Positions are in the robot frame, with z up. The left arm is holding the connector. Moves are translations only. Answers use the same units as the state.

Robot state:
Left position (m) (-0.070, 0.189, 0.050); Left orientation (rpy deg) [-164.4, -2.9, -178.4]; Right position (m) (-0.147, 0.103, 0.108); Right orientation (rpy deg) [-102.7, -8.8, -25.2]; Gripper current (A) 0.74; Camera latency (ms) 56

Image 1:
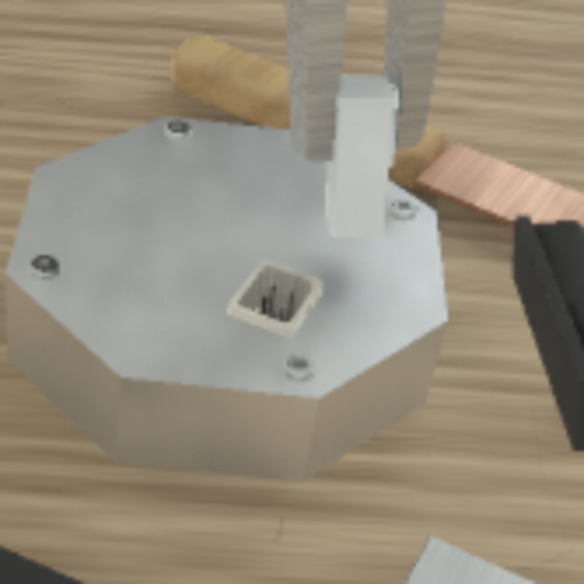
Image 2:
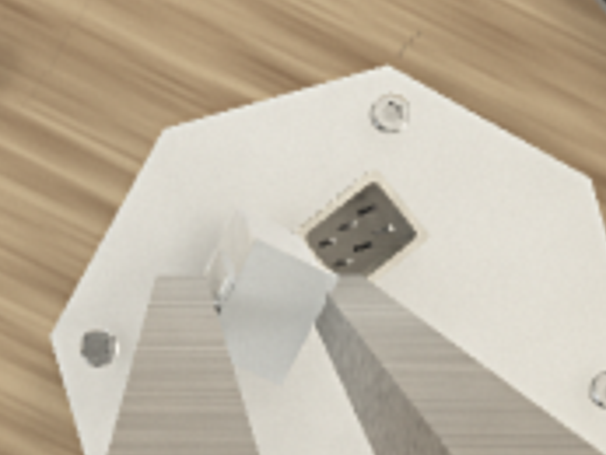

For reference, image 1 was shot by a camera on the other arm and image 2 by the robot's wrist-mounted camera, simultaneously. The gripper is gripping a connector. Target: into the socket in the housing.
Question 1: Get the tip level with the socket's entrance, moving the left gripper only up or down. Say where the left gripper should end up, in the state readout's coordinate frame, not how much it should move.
(-0.070, 0.189, 0.041)

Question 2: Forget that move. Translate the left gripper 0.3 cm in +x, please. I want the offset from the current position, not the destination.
(0.003, 0.000, 0.000)

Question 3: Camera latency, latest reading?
56 ms
